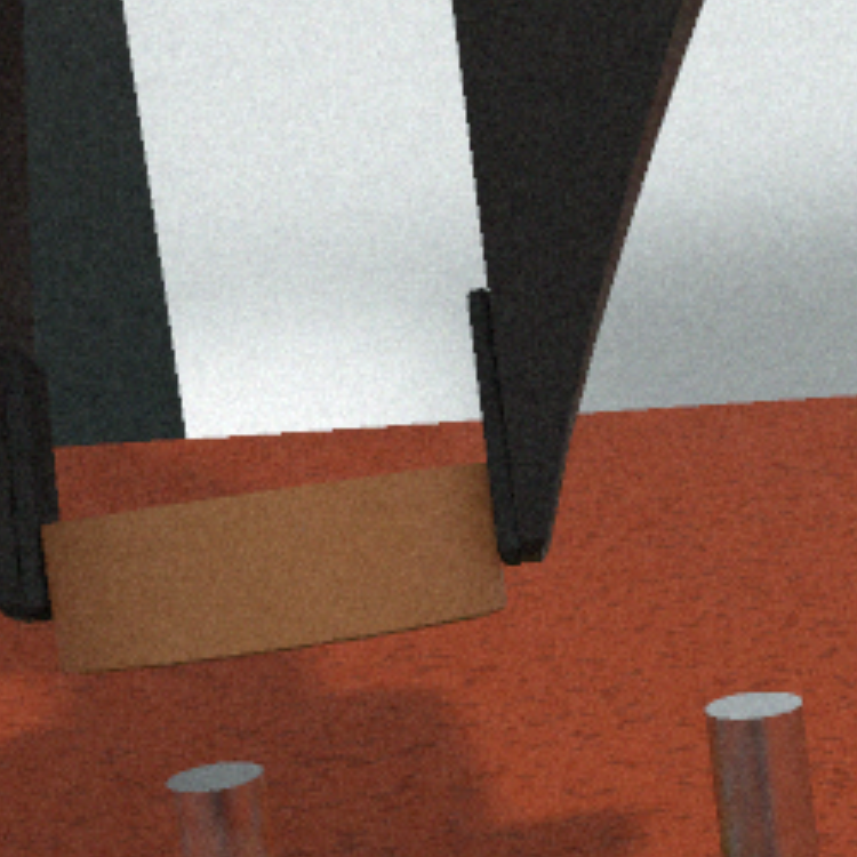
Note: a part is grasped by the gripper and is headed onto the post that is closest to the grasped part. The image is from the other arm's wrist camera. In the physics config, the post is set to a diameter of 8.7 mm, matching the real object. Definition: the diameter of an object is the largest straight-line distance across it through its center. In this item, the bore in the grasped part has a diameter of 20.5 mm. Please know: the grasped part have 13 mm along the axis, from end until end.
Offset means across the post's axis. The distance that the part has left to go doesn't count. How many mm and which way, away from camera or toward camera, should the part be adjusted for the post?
2.9 mm away from the camera.

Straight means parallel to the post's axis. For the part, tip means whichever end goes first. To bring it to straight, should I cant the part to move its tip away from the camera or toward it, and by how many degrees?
Tip away from the camera, 10°

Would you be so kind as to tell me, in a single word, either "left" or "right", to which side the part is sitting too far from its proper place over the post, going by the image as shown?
right

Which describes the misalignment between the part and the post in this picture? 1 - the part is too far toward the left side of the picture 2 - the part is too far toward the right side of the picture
2
